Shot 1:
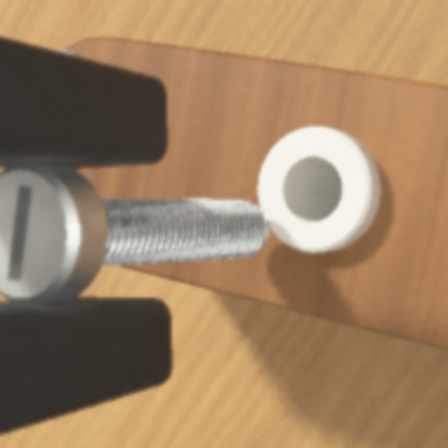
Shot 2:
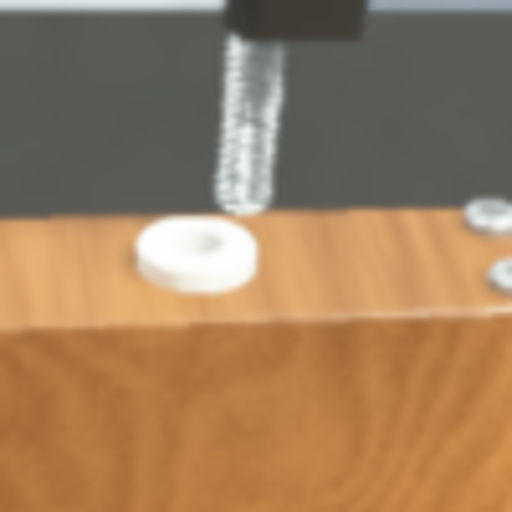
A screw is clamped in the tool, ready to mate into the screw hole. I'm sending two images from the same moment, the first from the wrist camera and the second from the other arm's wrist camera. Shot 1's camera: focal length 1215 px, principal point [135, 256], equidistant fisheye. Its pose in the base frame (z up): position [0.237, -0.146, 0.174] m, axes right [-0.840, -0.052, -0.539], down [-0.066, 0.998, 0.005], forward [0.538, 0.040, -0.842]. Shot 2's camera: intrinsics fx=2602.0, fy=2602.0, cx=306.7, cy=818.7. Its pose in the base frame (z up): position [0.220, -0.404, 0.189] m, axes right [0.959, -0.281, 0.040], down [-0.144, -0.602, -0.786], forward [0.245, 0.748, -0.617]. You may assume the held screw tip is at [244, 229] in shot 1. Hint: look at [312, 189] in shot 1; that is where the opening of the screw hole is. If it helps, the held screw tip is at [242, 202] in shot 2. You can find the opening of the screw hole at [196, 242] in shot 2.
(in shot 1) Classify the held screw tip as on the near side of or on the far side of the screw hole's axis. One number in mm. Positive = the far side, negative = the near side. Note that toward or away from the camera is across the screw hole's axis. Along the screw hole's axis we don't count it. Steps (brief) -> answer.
Shot 1: leading end at [244, 229], screw hole at [312, 189]
Shot 2: leading end at [242, 202], screw hole at [196, 242]
Let g be the gap along the axis, d the offset away from shot 1's camera, and s the offset downward in shot 1
s ≈ 4.5 mm
In shot 1 it looks 6.5 mm out along the axis: 0.41 g + 0.91 d - 0.04 s = 6.5
In shot 2 it looks 4.5 mm out along the axis: 0.9 g + 0.11 d + 0.42 s = 4.5
Solving: g = 2.1 mm, d = 6.4 mm
Answer: 6.4
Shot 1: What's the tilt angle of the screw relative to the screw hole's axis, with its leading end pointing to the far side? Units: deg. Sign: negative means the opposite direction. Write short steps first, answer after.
If it were straight, the screw would be seen about 27° from end-on
It's seen about 32° from end-on
Its rear end leans 32 - 27 = 5° to the far side, so its leading end points to the near side
Answer: -5
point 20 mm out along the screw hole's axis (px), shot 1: [217, 179]
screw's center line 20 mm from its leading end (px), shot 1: [126, 231]
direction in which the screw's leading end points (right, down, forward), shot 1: [0.60, -0.03, 0.80]
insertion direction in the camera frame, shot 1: [0.54, -0.01, 0.84]
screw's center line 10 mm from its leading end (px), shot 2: [250, 115]
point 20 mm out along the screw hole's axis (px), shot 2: [198, 67]
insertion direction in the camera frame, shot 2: [-0.04, 0.79, 0.62]
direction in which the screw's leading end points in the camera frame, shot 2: [-0.10, 0.81, 0.58]
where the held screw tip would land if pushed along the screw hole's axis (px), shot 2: [241, 220]
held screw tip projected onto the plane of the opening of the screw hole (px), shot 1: [253, 229]
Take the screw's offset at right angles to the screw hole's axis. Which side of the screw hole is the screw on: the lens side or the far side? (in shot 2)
the far side
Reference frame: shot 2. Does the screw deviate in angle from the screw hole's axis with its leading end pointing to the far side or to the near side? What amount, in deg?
3 degrees to the near side
